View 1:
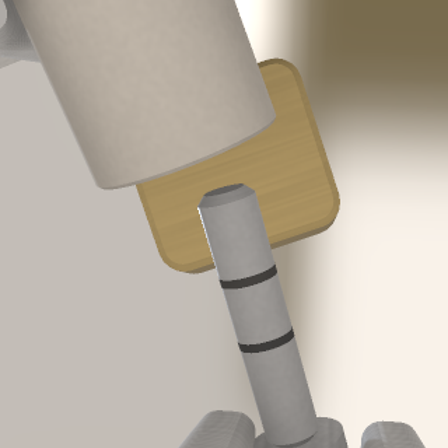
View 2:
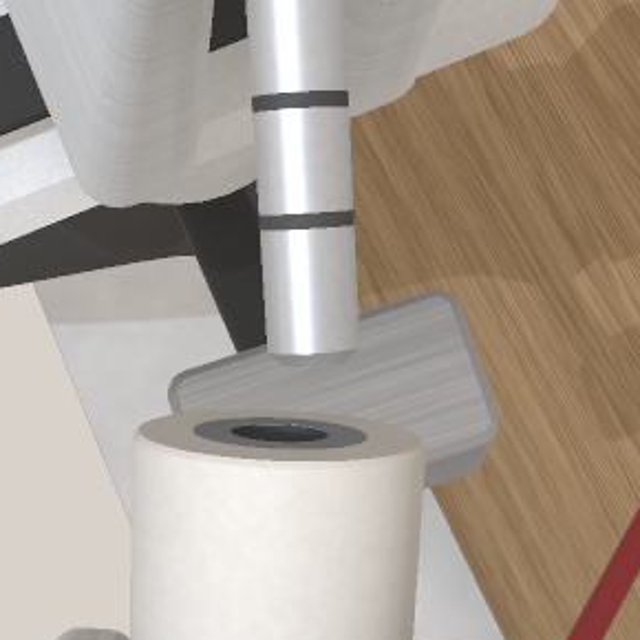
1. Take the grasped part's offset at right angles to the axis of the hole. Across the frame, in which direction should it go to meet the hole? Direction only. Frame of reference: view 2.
left
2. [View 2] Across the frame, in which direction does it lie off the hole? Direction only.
right
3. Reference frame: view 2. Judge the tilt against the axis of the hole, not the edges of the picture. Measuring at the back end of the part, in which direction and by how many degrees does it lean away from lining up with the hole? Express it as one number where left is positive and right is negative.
+6°
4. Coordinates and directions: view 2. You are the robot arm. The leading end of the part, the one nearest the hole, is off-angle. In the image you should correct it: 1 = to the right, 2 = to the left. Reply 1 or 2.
2
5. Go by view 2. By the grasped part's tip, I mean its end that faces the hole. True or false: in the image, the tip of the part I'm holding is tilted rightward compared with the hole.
True
